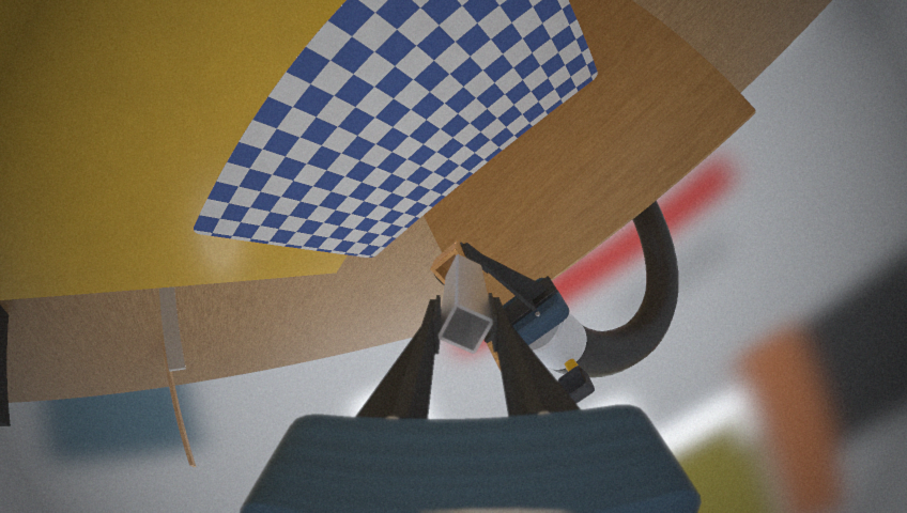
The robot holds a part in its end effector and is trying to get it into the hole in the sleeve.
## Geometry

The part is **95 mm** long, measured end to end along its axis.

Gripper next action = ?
Swing the part's rear end 4 deg to the left and 5 deg further from the camera, pivoting on its tip. Twist it 22 deg clockwise, as seen from its rear end. Move the part 7.3 mm to the left and 12.2 mm further from the camera. Then slide it straight in.

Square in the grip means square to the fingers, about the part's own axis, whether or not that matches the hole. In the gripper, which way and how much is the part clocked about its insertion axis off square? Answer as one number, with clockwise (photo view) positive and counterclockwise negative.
28°

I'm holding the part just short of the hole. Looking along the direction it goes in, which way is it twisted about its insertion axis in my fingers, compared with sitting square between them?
Clockwise
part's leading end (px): x=463, y=271
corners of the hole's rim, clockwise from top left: x=435, y=270, x=454, y=254, x=472, y=273, x=452, y=288
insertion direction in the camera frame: [0.10, -0.31, 0.95]
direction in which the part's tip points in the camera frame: [0.02, -0.24, 0.97]
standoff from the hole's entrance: 27.2 mm
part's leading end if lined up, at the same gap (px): x=449, y=284
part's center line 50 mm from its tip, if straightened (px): x=457, y=301
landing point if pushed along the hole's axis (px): x=466, y=259
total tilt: 6 deg
